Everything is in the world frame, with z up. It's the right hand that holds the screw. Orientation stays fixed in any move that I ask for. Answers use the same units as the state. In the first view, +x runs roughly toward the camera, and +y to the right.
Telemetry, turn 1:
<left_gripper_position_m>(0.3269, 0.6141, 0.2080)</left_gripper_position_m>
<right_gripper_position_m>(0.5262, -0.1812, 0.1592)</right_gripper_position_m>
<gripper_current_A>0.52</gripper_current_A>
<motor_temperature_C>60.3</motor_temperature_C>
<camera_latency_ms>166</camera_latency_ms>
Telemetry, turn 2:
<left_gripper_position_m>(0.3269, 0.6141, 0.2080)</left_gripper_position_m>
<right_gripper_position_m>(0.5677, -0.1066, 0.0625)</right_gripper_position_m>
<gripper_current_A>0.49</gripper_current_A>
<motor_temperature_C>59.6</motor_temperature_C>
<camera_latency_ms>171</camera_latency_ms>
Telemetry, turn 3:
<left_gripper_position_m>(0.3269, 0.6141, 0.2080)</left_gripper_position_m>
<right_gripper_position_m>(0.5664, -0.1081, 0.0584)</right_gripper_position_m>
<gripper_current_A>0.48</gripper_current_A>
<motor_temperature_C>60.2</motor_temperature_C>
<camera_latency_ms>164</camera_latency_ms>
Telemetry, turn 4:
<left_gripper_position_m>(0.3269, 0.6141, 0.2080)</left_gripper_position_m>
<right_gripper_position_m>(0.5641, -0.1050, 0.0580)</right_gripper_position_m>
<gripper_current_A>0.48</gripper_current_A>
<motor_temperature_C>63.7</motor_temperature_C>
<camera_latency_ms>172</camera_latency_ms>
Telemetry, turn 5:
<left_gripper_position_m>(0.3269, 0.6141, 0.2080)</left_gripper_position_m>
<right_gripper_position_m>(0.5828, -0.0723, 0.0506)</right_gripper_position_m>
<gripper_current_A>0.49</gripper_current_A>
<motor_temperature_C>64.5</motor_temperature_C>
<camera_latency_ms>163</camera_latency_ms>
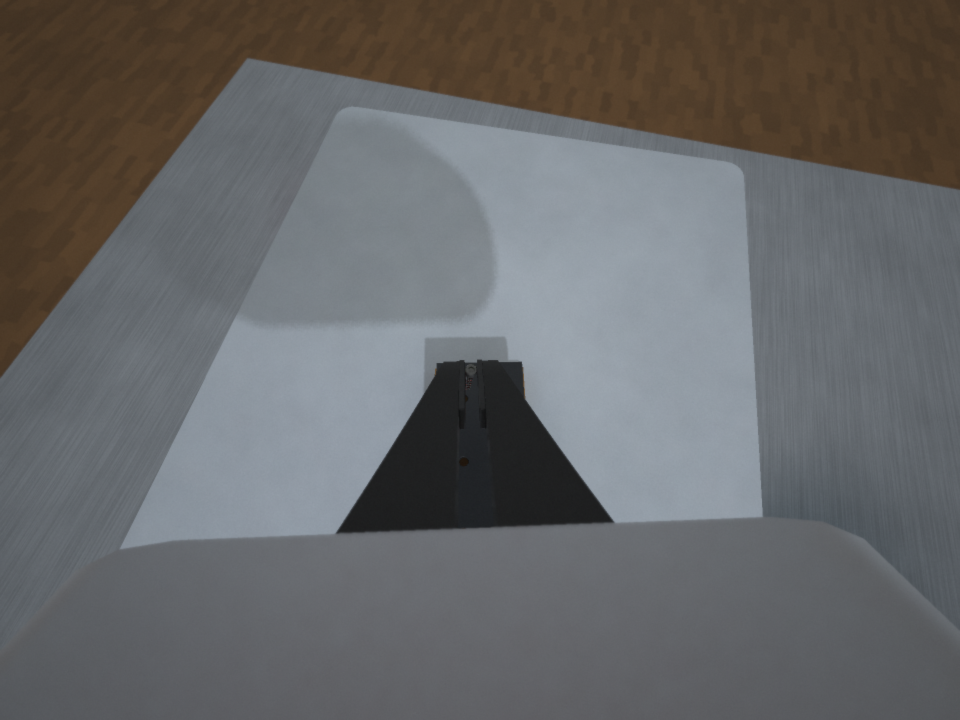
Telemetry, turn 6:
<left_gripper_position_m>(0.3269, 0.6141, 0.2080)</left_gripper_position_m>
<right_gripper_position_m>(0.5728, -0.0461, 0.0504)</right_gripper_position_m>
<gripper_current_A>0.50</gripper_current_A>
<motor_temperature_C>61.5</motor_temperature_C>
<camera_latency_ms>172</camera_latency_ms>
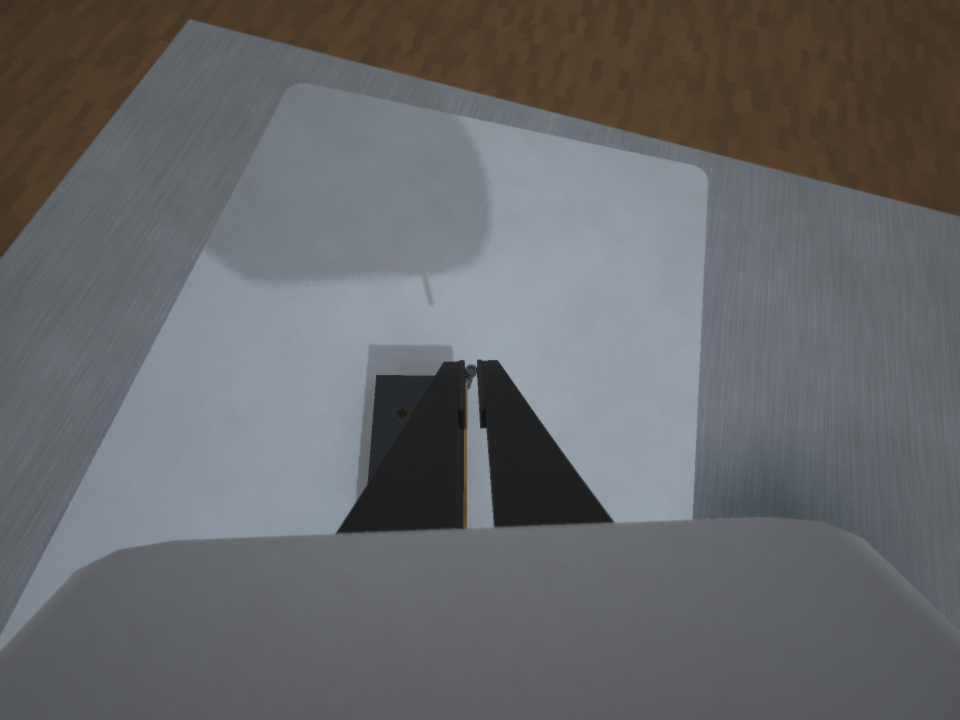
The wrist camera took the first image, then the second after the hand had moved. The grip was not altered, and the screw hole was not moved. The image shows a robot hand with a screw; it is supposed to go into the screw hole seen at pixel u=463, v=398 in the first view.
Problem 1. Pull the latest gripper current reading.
0.50 A
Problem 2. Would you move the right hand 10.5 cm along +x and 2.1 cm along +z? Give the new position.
(0.6778, -0.0461, 0.0714)
